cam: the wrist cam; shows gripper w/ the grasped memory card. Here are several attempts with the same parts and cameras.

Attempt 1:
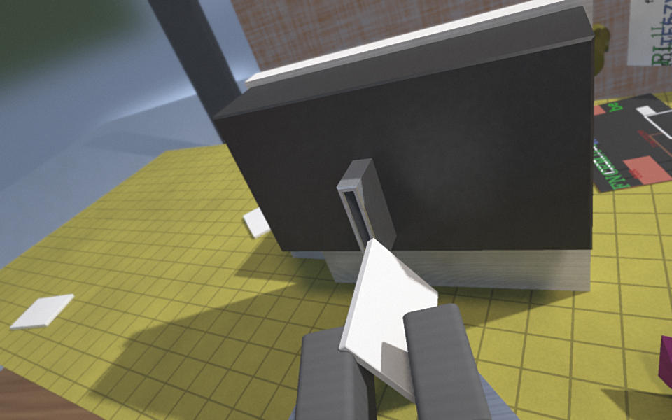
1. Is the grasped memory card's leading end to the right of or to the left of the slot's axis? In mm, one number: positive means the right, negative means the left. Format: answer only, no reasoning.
13.8
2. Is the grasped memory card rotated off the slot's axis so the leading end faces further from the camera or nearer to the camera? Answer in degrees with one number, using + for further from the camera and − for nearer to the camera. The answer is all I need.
3
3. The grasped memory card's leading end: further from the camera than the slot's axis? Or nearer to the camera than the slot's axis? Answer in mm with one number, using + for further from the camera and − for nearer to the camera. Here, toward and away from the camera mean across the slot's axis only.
2.3

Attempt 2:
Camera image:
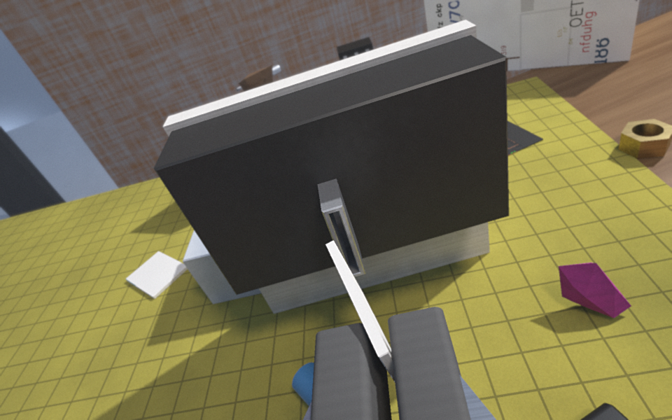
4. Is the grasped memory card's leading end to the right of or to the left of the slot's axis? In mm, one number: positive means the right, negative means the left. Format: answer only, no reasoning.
-1.3
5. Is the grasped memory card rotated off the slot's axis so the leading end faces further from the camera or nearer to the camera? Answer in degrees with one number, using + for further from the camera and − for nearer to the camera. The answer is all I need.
-4
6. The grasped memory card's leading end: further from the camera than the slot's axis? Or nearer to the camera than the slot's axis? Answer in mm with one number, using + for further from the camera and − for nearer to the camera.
-2.3

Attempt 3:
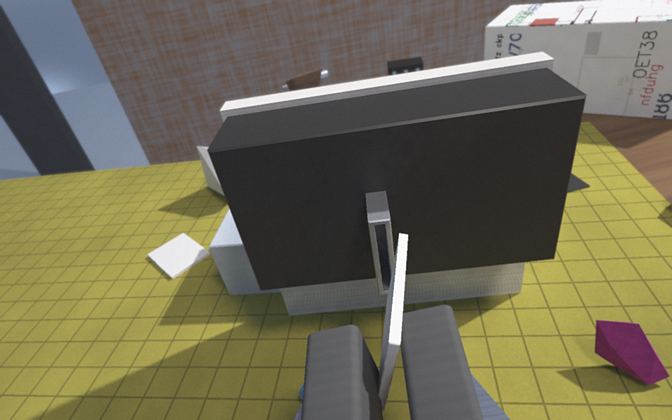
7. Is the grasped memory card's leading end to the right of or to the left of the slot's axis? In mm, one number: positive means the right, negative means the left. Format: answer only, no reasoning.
3.1
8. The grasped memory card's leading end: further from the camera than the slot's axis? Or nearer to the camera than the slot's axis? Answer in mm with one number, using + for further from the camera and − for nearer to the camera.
-2.1

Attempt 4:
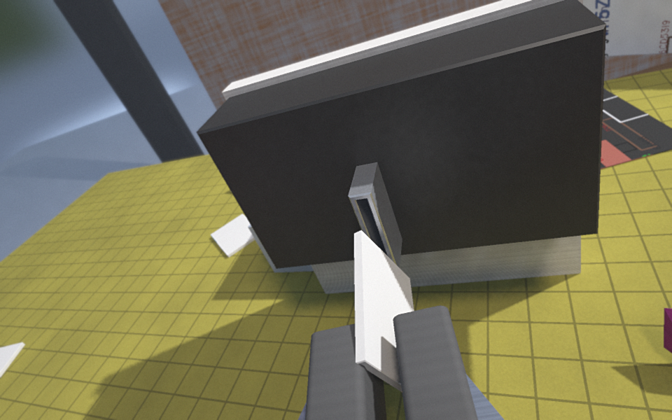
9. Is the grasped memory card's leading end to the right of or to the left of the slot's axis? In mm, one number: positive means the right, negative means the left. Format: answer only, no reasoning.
2.9
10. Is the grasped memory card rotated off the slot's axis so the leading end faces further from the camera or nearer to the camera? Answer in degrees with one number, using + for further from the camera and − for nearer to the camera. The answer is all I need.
-7
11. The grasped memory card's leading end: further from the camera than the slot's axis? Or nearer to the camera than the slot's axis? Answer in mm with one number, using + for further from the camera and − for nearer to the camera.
3.3

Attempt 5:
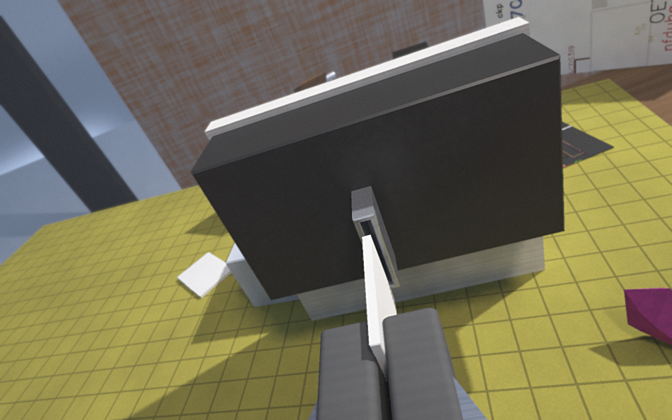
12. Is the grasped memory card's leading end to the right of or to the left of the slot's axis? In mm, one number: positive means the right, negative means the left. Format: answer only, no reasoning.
0.0
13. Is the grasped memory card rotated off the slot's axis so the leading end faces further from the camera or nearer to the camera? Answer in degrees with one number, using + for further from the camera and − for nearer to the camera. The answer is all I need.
0
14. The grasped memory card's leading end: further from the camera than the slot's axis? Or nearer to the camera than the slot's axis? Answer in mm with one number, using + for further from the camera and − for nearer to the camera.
0.0

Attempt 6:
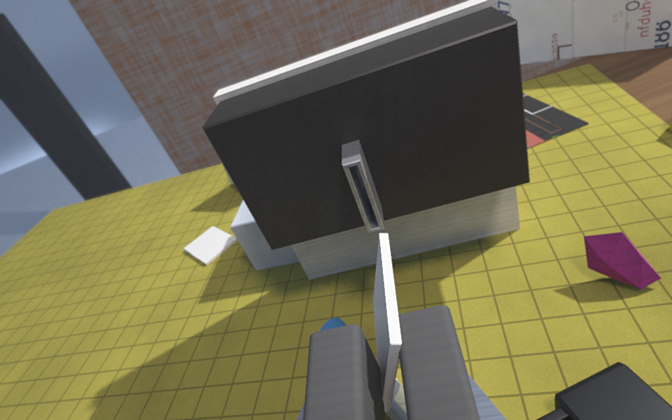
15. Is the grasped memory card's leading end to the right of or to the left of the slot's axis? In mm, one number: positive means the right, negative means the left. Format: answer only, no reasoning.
2.5
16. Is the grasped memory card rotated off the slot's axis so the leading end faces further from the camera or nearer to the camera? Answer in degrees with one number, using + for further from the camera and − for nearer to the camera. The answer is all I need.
-1
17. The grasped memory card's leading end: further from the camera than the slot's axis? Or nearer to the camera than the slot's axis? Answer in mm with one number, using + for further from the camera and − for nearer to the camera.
3.4

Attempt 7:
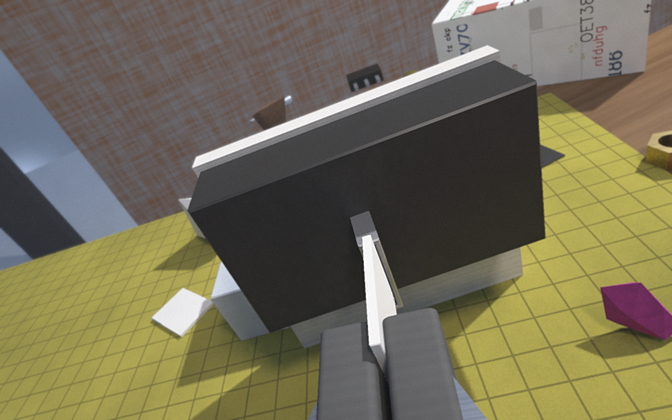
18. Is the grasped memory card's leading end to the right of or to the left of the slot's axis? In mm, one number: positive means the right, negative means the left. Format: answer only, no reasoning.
0.0
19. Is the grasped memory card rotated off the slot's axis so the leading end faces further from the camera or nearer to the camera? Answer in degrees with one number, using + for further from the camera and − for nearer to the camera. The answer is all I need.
0
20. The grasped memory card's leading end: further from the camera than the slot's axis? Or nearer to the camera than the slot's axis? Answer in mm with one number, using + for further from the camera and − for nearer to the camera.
-7.2

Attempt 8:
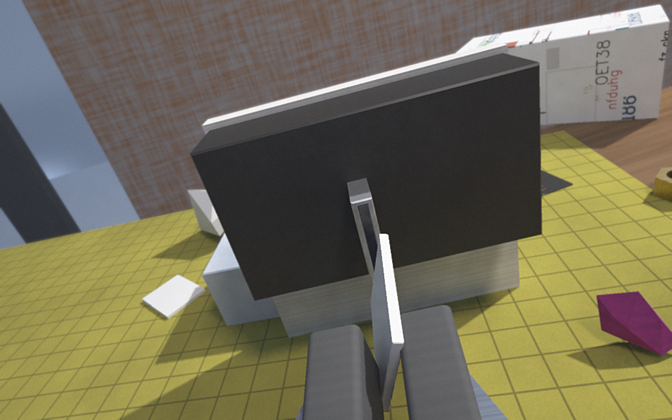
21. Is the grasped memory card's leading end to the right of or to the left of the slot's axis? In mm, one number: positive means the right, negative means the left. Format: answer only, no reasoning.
0.2
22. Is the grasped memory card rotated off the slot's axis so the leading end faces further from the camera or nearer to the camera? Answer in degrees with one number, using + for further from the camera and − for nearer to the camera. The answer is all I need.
-7
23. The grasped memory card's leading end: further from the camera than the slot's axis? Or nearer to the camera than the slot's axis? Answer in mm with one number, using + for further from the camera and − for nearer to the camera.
2.8
